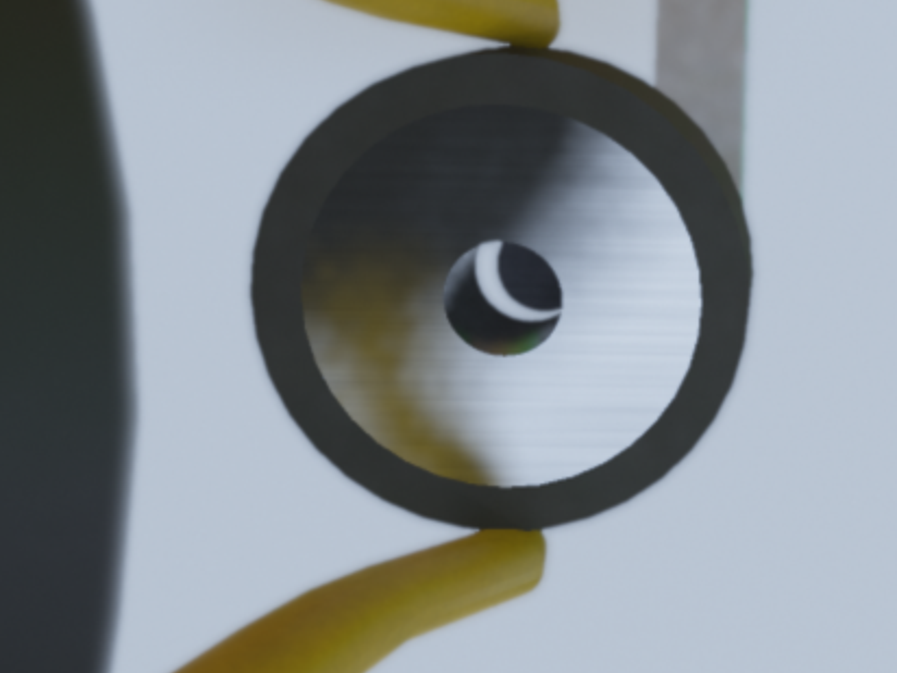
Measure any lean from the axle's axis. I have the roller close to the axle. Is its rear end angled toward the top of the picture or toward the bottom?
Bottom

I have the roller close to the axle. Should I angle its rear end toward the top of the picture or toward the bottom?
Top

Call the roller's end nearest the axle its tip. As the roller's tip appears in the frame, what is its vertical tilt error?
Tip tilted up

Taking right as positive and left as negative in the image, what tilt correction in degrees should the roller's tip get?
1.8°

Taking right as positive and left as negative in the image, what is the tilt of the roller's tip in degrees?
-1.8°
